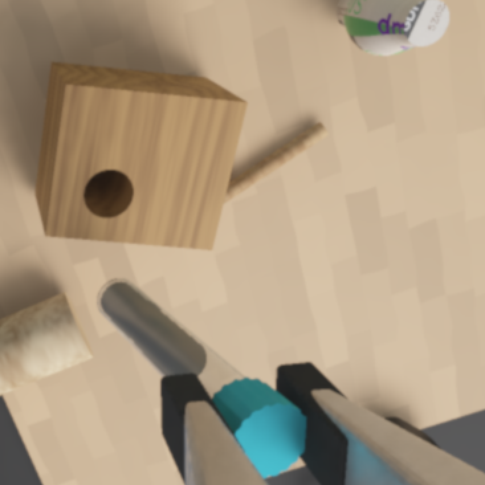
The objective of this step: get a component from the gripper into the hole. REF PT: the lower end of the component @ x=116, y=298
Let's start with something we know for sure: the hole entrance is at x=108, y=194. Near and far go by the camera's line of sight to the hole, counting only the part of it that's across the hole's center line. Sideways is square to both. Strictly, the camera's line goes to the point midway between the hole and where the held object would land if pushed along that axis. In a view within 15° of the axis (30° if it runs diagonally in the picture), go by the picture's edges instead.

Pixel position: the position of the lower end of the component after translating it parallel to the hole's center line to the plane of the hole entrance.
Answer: x=115, y=295

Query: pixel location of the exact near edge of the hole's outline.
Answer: x=98, y=172

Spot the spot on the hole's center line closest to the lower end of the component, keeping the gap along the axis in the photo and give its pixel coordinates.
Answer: x=109, y=196

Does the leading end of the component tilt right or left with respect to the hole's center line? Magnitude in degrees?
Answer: 11° left

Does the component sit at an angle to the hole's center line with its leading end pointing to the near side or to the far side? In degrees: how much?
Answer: 1° to the far side

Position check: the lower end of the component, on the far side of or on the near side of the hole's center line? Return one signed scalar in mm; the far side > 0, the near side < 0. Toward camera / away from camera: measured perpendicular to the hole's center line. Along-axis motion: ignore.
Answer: +32.4

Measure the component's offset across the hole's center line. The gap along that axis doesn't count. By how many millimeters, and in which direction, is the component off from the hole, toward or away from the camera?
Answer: 32.4 mm away from the camera

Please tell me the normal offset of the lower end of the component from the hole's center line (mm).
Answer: 34.2
